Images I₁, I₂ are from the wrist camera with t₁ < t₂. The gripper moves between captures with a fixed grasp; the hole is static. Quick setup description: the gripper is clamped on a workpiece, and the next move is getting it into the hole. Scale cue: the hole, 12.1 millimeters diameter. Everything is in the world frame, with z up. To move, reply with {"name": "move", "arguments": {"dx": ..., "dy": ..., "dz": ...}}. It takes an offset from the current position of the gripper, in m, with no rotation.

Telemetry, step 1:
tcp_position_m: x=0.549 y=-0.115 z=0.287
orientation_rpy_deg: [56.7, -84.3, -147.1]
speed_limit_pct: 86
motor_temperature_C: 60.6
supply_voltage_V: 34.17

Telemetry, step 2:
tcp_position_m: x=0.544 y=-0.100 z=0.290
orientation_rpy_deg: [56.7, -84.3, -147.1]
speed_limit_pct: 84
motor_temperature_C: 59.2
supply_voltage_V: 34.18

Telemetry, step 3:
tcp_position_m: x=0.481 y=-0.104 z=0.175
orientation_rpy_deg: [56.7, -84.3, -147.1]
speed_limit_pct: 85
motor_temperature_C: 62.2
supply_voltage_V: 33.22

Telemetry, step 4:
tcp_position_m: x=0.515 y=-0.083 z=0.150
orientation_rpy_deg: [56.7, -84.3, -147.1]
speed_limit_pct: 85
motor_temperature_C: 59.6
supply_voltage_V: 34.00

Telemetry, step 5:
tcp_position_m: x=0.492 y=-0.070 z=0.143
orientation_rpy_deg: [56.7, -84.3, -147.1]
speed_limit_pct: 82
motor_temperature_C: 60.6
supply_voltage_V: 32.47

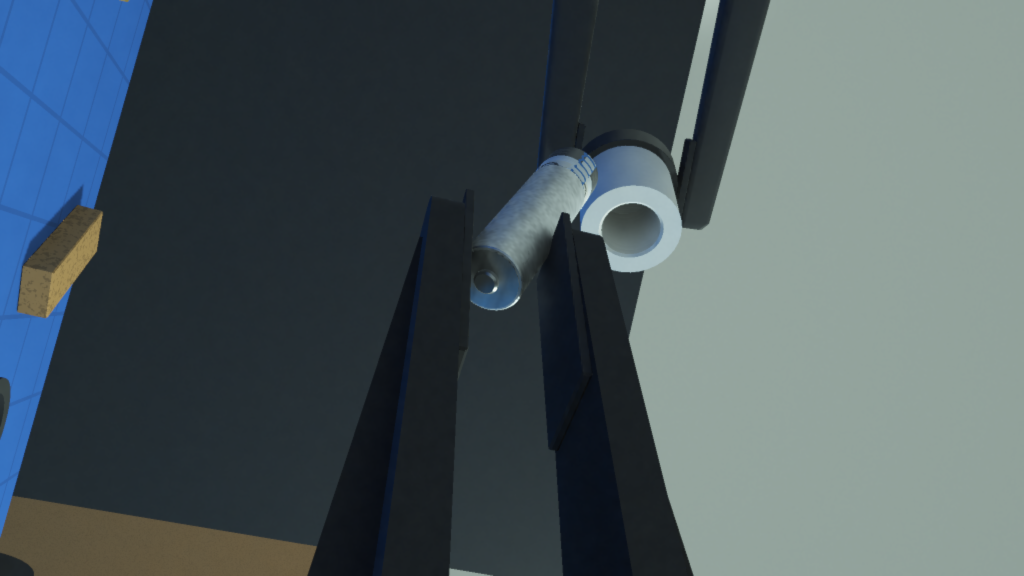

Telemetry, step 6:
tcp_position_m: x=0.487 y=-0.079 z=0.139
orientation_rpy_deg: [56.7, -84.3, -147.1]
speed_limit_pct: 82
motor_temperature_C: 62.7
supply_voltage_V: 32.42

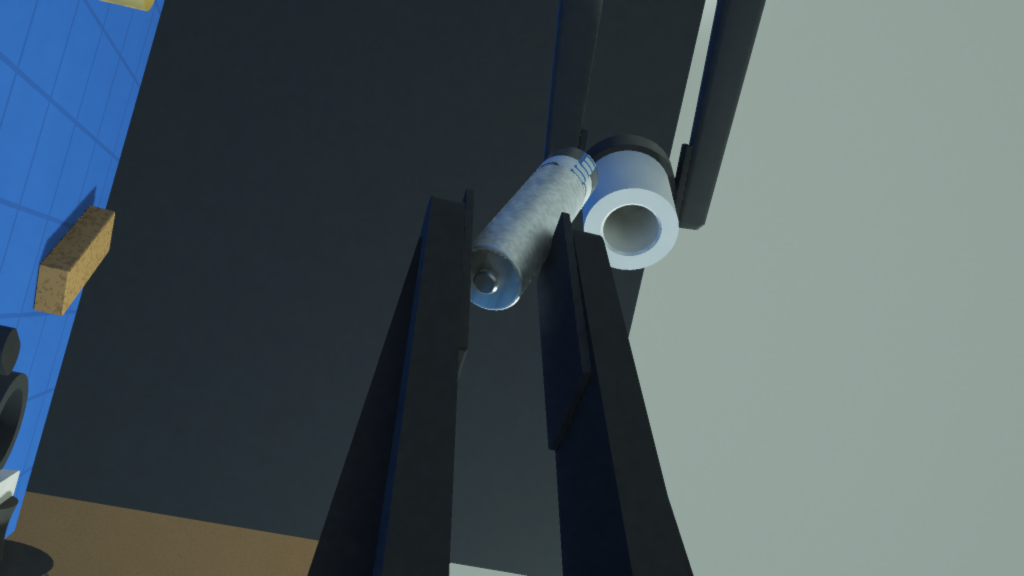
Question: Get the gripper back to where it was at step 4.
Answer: {"name": "move", "arguments": {"dx": 0.028, "dy": -0.004, "dz": 0.011}}
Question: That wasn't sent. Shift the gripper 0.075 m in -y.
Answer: {"name": "move", "arguments": {"dx": 0.000, "dy": -0.075, "dz": 0.000}}
